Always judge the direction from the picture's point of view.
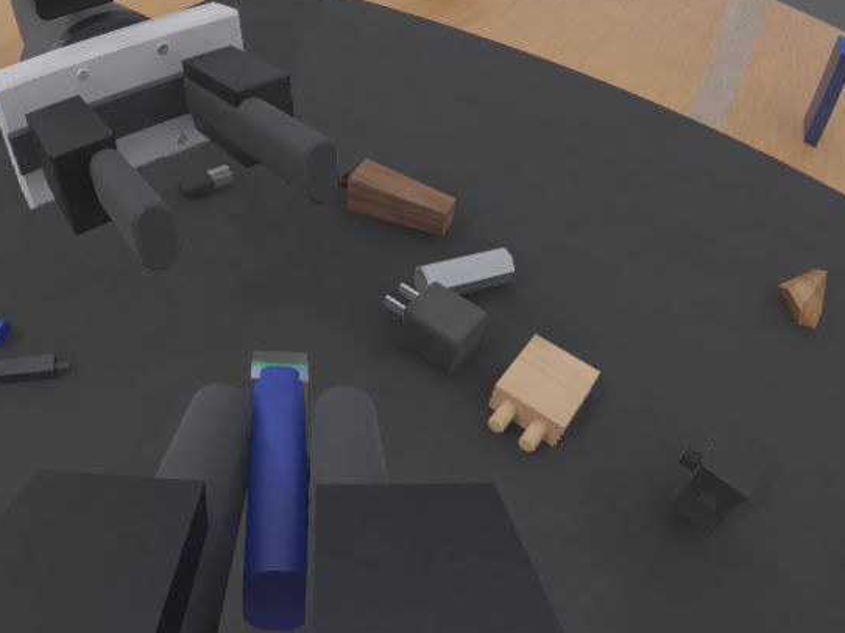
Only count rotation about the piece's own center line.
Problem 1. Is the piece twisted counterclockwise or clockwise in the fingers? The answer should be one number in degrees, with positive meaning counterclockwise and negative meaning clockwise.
-4
